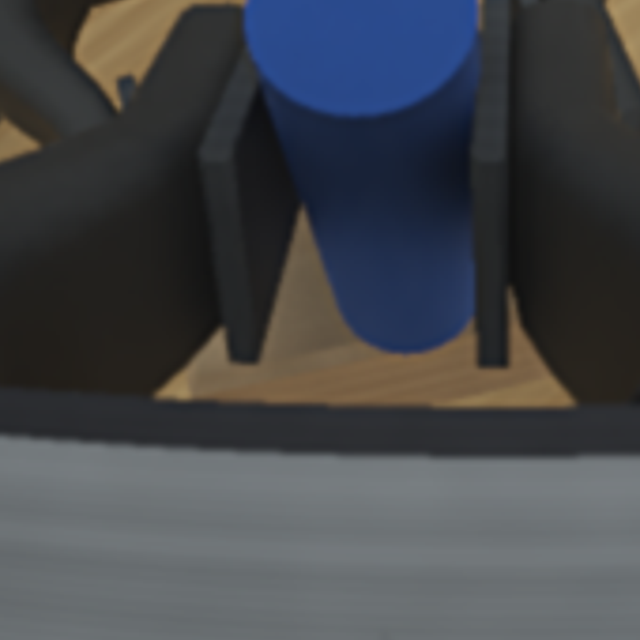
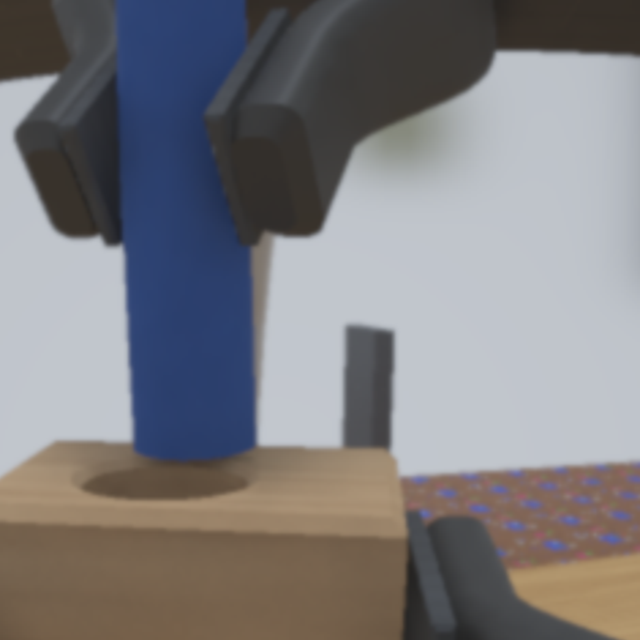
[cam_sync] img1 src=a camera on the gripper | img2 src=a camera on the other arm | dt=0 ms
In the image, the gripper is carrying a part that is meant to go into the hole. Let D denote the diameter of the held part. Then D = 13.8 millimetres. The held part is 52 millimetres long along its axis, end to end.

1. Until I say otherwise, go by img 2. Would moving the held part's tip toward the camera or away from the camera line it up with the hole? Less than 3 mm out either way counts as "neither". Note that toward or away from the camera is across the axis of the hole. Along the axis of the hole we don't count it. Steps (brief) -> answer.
Img 2: tip at (195, 445), hole at (164, 475)
Img 1: tip at (407, 284), hole at (392, 172)
Let g be the gap along the axis, d the offset away from img 2's camera, and s the offset to the right in img 2
s ≈ 3.2 mm
In img 2 it looks 3.4 mm out along the axis: 0.97 g + 0.24 d = 3.4
In img 1 it looks -10.6 mm out along the axis: 0.37 g - 0.91 d - 0.16 s = -10.6
Solving: g = 0.7 mm, d = 11.4 mm
Final answer: toward
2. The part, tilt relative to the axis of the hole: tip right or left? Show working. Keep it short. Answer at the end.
Tip at (195, 445)
30 mm back along its center line: (184, 171)
If it were straight, that would be at (194, 171)
The difference has a component of 9.9 px left
At about 9.35 px/mm, that's 9.9 / 9.35 = 1.1 mm
Its rear end leans asin(1.1 / 30) = 2° that way, so its tip points right
Final answer: right
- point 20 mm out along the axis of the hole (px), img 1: (371, 85)
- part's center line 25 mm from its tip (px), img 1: (389, 183)
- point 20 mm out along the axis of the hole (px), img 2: (162, 273)
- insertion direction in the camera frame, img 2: [-0.01, 0.96, 0.27]
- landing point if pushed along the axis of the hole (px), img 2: (195, 451)
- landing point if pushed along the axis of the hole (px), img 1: (408, 286)
